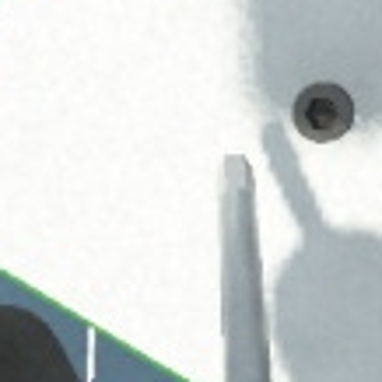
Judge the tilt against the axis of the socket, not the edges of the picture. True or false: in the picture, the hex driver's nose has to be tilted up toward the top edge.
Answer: False
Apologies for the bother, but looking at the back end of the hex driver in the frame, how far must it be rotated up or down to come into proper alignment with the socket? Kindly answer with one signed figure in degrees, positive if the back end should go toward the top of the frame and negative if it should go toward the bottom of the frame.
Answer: +16°
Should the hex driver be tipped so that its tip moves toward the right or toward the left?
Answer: Its tip should move toward the right.
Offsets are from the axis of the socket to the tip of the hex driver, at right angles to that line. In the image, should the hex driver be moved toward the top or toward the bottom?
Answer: Top
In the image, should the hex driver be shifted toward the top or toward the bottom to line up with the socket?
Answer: Toward the top
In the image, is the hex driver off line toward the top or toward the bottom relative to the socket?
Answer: Toward the bottom
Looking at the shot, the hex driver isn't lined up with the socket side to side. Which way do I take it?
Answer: Right
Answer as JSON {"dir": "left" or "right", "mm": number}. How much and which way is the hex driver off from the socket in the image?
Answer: {"dir": "left", "mm": 1.0}
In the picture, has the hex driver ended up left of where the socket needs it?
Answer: Yes
